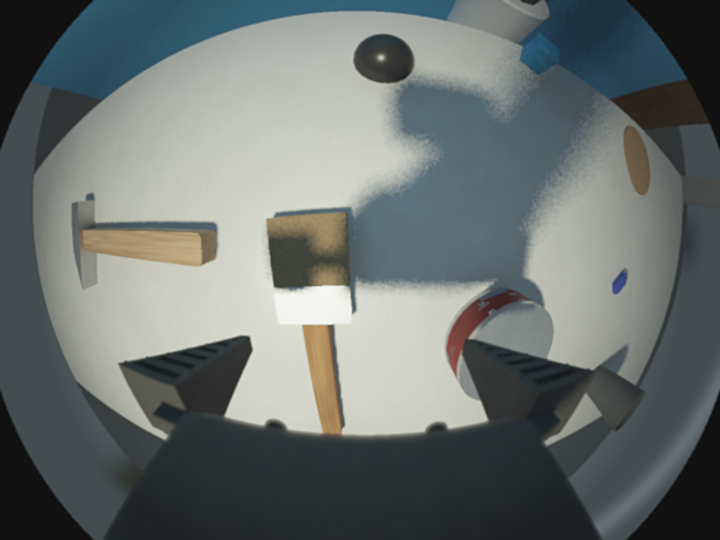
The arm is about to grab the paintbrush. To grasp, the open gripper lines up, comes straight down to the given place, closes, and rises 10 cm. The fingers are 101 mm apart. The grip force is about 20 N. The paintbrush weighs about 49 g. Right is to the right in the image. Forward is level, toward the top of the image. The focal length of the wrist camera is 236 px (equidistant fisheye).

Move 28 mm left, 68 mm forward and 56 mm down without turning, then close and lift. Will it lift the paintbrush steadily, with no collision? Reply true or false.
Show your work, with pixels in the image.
Open fingertips: (240, 202) and (395, 199)
Their height above the table: 7 mm
Way in: clear.
Between the pads: nothing. They close 4 mm to the side of it.
Answer: false
